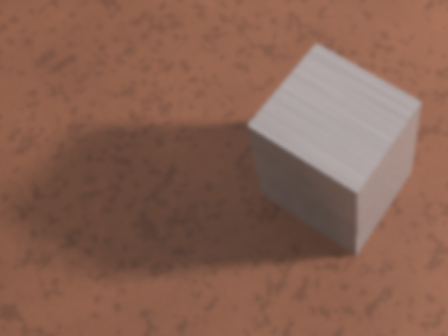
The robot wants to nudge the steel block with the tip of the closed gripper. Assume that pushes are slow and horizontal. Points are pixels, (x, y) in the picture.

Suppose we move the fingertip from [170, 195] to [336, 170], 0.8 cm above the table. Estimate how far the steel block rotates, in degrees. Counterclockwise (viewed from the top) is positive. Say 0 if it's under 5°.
0
